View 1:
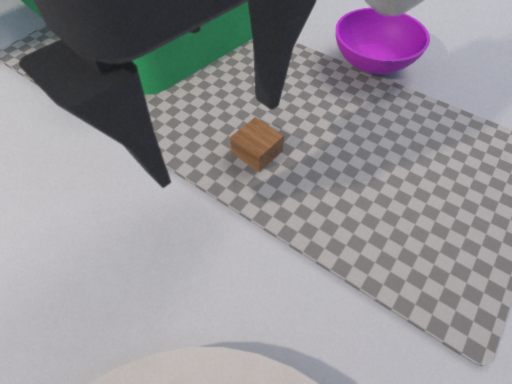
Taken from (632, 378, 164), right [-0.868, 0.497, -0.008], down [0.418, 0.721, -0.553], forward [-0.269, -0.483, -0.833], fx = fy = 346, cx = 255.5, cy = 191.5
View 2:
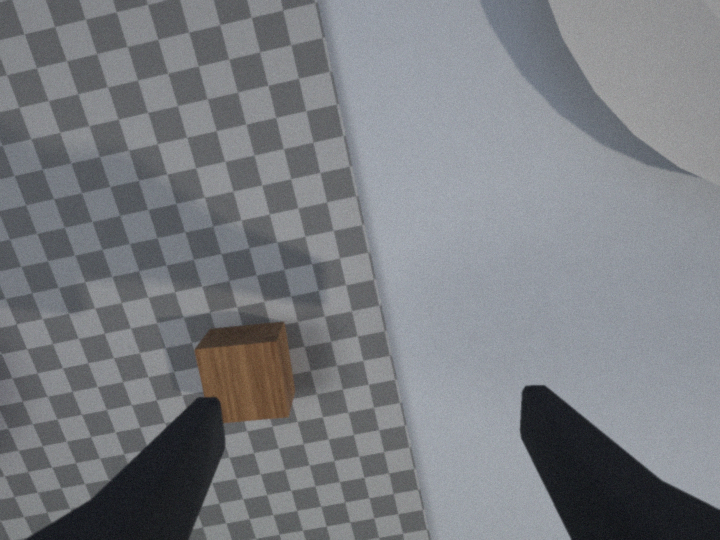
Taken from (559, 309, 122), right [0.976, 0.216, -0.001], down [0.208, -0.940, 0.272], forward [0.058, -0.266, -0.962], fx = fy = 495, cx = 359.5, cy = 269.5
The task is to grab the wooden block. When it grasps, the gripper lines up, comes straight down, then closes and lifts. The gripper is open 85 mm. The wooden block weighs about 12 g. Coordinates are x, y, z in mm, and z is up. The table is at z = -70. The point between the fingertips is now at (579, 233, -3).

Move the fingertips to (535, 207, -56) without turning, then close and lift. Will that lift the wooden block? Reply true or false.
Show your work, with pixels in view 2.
Open fingertips: (140, 381) and (353, 373)
Their height above the table: 14 mm
Way in: clear.
The fingers overlap it by 6 mm from their tips.
Width at the pads: 31 mm
Once gripped, the pads press on it head-on.
Weight: about 12 g
Center of mass: (248, 371), 1 mm horizontally from the middle of where it's gripped
The pads can hold that.
Answer: true

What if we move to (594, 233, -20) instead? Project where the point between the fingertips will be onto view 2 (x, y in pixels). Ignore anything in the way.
(415, 395)

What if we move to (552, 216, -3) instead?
(270, 448)

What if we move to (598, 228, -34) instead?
(421, 389)

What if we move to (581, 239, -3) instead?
(385, 398)

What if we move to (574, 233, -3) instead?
(354, 413)

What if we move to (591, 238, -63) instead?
(400, 326)

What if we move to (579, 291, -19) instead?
(415, 207)

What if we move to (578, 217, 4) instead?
(357, 475)
